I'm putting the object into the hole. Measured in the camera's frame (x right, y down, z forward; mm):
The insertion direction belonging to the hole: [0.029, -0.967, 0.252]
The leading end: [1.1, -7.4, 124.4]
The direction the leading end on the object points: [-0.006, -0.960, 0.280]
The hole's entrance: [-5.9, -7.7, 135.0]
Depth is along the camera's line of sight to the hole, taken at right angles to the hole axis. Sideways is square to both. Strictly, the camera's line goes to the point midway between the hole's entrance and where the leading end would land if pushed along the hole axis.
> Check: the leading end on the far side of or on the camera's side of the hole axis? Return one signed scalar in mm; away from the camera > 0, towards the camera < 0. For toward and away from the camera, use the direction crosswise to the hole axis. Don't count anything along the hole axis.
-10
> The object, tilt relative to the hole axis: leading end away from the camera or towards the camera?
away
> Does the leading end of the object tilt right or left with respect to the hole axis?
left
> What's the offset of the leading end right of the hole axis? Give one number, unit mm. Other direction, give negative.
7
